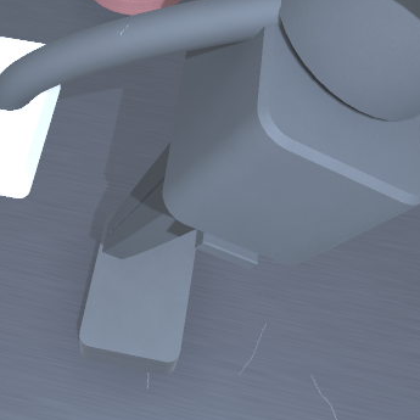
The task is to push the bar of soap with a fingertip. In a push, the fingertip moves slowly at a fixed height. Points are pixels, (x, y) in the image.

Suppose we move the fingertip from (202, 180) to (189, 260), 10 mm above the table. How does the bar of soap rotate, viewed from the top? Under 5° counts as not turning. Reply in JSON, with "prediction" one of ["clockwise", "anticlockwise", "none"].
{"prediction": "clockwise"}

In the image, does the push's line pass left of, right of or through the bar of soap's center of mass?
Right of it

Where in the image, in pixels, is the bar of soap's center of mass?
(139, 291)
